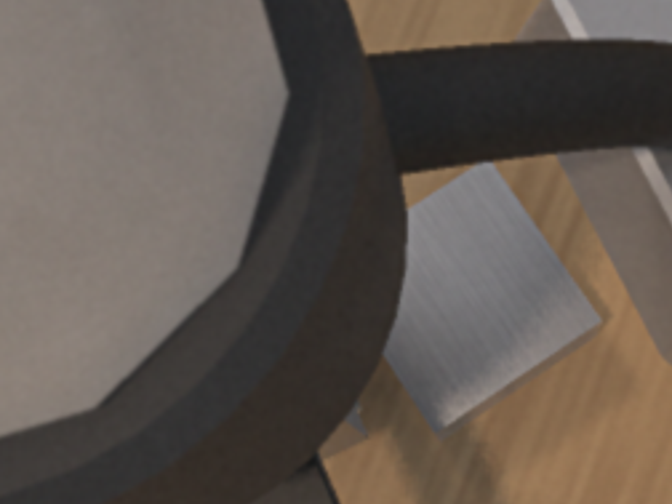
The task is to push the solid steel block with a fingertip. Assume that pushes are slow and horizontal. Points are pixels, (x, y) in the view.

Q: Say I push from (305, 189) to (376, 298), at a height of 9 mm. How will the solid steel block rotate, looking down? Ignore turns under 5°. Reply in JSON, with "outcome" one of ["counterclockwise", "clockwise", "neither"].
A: {"outcome": "counterclockwise"}
